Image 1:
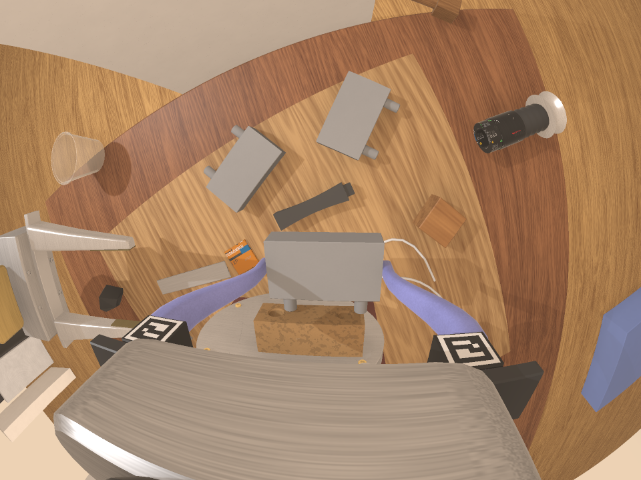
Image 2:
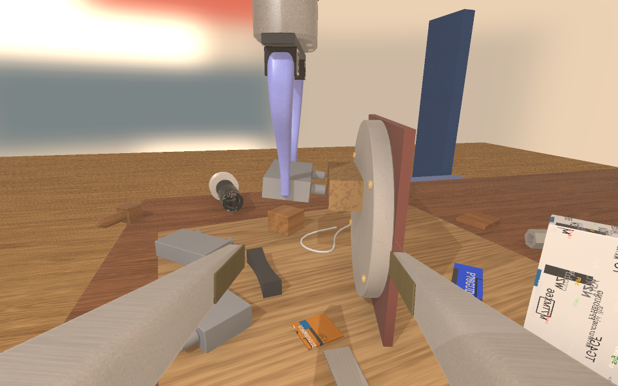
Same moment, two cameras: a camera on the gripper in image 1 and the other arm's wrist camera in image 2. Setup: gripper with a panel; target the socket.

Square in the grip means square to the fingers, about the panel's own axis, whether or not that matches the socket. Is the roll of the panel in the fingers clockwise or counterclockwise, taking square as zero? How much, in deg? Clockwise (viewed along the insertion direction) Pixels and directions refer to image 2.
0 degrees
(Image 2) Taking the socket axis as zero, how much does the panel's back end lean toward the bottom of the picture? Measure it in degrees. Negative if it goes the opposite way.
-5
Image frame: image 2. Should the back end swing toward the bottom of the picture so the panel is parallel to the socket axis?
yes
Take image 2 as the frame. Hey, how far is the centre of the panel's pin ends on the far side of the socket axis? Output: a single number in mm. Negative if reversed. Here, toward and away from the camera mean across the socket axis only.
+9.6
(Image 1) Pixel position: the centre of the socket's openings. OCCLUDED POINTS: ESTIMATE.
(310, 314)
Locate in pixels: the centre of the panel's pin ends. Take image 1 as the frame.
(325, 310)
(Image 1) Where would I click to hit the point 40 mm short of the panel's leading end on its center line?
(324, 252)
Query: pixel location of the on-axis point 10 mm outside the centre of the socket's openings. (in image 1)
(309, 300)
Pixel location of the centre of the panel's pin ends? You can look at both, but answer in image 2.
(325, 182)
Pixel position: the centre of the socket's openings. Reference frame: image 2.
(328, 183)
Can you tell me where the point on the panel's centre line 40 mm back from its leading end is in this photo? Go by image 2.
(279, 177)
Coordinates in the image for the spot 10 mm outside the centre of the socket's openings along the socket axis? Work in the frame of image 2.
(316, 183)
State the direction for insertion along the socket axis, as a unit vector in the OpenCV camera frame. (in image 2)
[1.00, 0.02, -0.03]
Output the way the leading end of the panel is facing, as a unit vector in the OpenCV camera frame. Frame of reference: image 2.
[0.99, 0.11, 0.00]
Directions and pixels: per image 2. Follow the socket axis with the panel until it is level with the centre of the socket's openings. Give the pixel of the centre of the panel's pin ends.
(327, 182)
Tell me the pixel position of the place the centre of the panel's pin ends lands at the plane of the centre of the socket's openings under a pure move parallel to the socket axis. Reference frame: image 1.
(325, 313)
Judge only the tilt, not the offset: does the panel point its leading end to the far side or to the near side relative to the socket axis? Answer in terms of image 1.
far side
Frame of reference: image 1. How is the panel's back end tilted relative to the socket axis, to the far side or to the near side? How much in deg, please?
near side, 5 degrees
